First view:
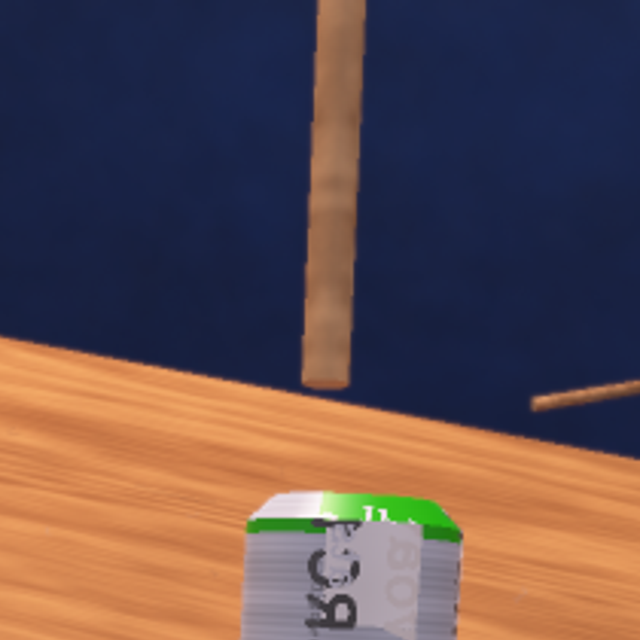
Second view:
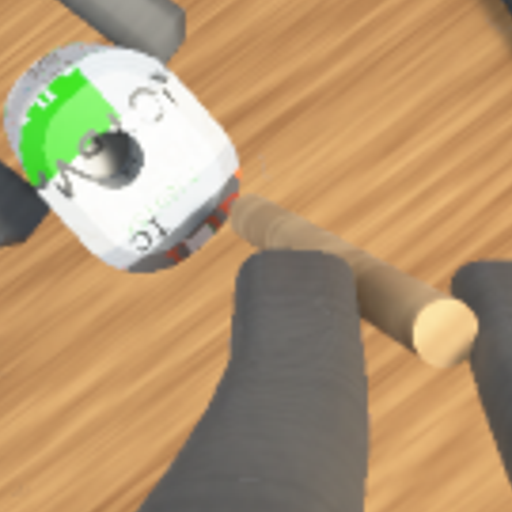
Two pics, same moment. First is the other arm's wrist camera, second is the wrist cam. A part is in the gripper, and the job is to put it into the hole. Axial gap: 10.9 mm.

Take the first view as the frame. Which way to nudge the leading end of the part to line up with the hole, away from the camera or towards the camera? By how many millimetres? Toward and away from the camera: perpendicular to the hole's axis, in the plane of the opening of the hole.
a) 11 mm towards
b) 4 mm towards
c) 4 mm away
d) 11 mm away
a
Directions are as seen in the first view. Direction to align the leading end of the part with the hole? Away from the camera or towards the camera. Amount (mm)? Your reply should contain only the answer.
towards, 11 mm
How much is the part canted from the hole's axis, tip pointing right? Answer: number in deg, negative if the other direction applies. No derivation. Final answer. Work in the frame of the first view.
+1
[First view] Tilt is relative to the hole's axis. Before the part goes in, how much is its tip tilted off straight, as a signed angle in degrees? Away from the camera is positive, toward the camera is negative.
-2°
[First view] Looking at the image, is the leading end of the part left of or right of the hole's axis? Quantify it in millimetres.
left, 4 mm
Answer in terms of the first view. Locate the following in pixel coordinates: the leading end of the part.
[325, 384]
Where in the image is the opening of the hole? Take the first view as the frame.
[371, 502]
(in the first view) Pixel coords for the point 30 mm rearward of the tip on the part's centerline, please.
[340, 30]
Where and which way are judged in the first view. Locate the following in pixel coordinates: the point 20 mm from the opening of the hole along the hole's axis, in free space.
[387, 243]
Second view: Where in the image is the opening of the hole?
[114, 160]
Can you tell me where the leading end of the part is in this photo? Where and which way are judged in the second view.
[250, 216]
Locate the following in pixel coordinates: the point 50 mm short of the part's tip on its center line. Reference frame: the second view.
[427, 322]
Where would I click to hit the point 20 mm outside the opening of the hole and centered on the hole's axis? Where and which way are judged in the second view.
[138, 179]
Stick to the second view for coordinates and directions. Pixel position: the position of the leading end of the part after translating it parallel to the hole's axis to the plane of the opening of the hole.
[230, 203]
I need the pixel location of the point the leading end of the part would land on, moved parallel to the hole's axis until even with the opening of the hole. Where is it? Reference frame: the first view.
[317, 511]
